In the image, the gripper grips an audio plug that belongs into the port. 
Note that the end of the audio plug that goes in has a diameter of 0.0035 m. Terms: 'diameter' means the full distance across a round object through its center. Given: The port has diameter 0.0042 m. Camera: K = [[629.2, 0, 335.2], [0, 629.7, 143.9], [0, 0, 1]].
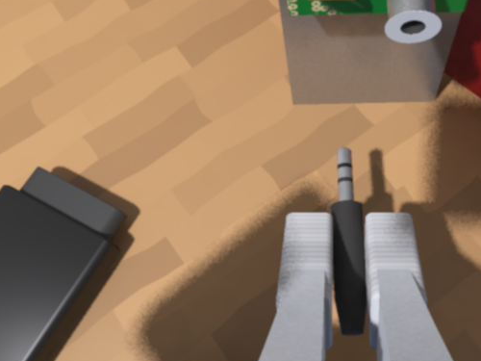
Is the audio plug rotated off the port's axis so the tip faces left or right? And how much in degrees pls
1 degree left

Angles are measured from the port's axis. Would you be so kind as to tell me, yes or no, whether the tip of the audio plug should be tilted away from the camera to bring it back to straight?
No

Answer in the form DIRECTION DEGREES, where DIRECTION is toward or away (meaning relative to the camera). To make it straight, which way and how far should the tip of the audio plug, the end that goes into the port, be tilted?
toward 3

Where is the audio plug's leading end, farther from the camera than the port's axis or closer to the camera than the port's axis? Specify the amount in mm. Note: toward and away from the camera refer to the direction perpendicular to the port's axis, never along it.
46.8 mm farther

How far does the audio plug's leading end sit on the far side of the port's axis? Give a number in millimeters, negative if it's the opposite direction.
46.8
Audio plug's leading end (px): (343, 149)
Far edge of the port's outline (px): (412, 34)
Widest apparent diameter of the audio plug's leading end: 10 px
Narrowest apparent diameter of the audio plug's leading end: 5 px
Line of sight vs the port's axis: 56 degrees
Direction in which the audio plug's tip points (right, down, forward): [-0.04, -0.90, 0.44]
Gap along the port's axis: 1.3 mm
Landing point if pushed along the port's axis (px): (343, 144)
